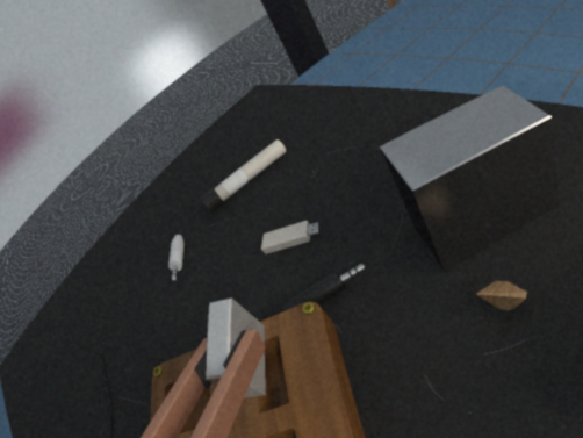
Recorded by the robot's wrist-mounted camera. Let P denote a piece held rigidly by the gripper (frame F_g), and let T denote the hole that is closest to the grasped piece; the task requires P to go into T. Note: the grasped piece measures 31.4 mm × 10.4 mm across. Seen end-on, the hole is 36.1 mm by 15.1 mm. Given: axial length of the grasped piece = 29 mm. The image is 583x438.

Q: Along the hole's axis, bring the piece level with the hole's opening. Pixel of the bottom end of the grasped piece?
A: [269, 373]
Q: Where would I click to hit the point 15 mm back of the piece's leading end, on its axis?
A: [236, 349]
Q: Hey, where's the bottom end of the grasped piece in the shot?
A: [254, 361]
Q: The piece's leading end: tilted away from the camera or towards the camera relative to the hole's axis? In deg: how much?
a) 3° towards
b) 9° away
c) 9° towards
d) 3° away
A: b
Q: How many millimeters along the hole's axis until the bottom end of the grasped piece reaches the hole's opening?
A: 11.8 mm
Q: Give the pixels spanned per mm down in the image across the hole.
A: 2.2
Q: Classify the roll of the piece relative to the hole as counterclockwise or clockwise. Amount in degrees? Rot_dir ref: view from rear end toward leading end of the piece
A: 11° clockwise
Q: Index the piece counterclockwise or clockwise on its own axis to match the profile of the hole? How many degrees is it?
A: 11° counterclockwise
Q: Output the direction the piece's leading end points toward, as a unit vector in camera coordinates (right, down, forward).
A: [0.21, 0.58, 0.79]
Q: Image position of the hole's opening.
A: [269, 372]
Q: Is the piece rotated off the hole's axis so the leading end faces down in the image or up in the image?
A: Up
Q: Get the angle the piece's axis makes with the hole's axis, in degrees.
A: 10
